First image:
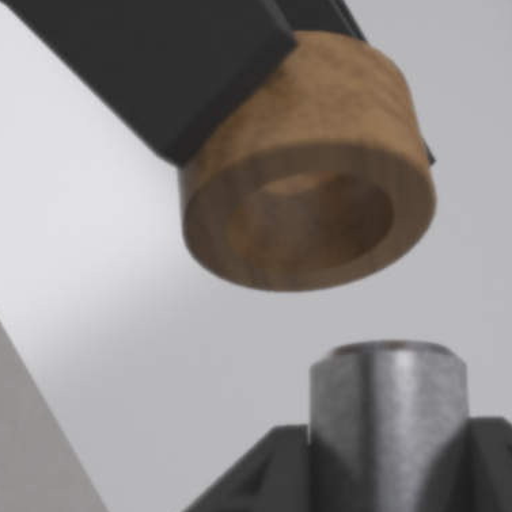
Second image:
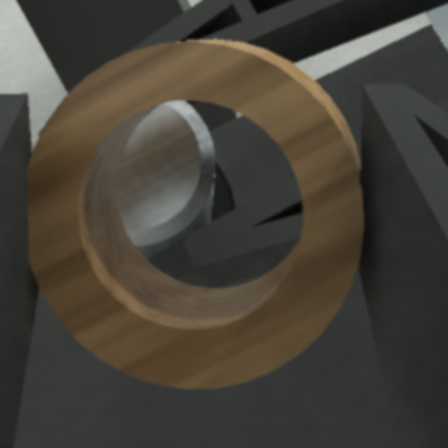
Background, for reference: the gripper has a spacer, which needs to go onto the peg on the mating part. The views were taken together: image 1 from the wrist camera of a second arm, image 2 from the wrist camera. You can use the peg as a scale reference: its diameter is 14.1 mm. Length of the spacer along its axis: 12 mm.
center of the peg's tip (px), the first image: (387, 355)
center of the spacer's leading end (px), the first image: (311, 226)
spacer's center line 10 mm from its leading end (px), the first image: (297, 140)
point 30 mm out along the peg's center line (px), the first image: (377, 59)
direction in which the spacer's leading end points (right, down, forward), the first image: [0.16, 0.86, -0.49]
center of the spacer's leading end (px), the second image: (212, 189)
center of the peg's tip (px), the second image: (134, 161)
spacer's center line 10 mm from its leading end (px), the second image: (193, 209)
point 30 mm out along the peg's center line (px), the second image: (107, 96)
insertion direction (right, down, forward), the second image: [0.01, 0.28, 0.96]
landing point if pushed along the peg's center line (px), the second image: (211, 203)
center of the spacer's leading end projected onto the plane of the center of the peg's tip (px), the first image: (313, 347)

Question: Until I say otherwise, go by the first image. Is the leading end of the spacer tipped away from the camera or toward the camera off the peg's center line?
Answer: toward

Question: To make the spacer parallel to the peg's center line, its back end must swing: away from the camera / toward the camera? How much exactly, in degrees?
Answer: toward, 14°

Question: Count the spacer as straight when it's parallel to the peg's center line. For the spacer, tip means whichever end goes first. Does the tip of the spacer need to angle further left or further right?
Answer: Further left

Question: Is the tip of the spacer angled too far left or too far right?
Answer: Too far right

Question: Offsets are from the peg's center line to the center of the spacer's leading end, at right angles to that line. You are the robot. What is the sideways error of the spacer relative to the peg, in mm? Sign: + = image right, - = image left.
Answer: -6.5 mm

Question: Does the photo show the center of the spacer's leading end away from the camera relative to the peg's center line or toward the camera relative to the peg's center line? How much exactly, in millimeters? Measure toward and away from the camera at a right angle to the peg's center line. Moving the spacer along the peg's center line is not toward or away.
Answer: toward, 3.8 mm

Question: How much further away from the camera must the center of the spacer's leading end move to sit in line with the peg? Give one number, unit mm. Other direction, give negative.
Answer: 3.8

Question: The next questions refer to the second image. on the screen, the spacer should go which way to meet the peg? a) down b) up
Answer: b

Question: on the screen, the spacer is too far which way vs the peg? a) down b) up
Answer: a
